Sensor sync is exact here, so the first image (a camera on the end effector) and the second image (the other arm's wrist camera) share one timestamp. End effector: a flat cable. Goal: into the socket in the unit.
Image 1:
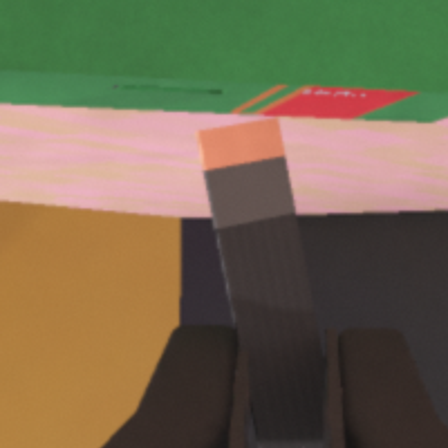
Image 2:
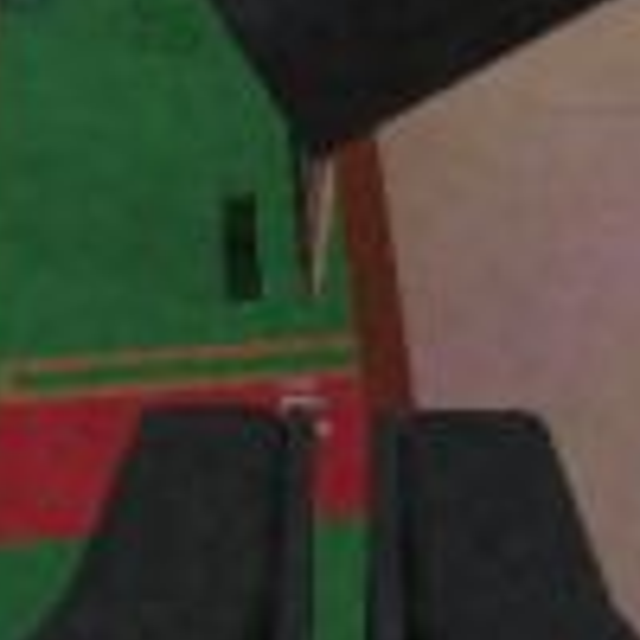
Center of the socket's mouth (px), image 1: [174, 89]
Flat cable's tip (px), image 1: [237, 124]
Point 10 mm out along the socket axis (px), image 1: [174, 185]
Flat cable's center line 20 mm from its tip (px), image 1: [274, 315]
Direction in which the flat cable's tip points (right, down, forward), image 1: [-0.19, -0.98, -0.10]
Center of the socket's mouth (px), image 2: [242, 245]
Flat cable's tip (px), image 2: [318, 248]
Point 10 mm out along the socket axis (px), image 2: [233, 122]
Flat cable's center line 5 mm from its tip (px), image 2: [313, 198]
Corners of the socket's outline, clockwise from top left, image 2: [221, 195], [254, 192], [263, 297], [229, 300]
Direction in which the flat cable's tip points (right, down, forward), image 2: [0.03, 0.59, 0.81]
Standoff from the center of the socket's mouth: 4 mm
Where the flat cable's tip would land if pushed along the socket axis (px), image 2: [320, 296]
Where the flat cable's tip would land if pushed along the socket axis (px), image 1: [237, 85]
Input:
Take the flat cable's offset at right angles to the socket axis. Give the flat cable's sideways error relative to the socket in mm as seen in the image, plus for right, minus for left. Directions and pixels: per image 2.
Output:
+5 mm
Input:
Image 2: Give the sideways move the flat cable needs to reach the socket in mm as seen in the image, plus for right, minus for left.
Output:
-5 mm
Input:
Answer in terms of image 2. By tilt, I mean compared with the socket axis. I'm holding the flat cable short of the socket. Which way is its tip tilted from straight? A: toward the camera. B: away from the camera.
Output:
B
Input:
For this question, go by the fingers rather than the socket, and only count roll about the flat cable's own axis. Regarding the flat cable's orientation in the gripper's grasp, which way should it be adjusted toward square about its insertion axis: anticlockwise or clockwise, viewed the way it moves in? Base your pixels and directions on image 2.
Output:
Anticlockwise
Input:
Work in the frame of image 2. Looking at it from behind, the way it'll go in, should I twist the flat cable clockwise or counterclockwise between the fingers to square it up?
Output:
counterclockwise
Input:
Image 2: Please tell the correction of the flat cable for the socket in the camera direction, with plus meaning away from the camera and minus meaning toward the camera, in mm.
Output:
+5 mm
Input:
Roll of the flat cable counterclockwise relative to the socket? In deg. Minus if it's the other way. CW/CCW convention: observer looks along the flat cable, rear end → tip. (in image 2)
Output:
-11
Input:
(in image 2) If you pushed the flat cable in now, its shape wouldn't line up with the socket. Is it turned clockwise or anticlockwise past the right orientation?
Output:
It's turned clockwise past it.
